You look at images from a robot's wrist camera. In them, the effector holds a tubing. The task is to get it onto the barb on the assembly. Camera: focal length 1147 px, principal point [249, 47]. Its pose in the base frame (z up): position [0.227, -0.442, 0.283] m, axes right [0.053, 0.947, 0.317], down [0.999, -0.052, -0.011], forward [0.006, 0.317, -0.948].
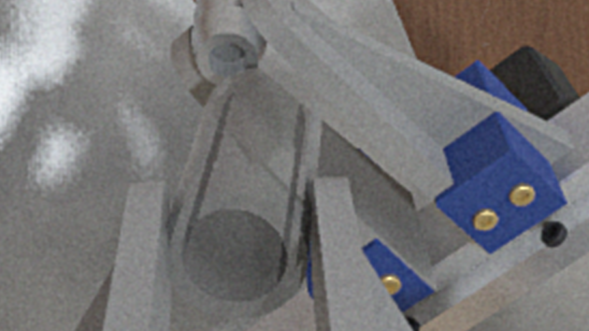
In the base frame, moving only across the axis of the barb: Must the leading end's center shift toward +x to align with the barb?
no
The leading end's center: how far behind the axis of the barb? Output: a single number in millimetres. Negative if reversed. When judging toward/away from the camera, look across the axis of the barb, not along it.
5
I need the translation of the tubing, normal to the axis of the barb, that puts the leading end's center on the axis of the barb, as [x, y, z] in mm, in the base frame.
[-4.6, -6.0, 0.3]
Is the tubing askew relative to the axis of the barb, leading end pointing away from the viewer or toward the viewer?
away
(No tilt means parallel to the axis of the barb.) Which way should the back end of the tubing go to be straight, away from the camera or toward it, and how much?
Away from the camera, 7 degrees.
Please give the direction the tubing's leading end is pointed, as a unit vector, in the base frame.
[-0.35, 0.41, -0.84]
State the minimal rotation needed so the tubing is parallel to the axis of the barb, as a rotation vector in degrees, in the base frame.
[-4, 6, 5]
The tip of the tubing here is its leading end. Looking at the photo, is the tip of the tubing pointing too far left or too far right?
It's pointing too far right.
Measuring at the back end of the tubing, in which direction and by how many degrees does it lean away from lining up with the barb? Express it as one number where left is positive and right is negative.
+5°
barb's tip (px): [227, 60]
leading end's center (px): [262, 121]
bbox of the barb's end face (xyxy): [197, 32, 258, 86]
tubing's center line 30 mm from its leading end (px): [242, 217]
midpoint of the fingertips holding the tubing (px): [240, 208]
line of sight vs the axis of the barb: 29°
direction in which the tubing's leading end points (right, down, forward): [0.10, -0.36, 0.93]
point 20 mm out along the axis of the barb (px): [223, 126]
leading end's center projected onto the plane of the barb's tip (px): [263, 86]
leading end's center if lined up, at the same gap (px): [225, 94]
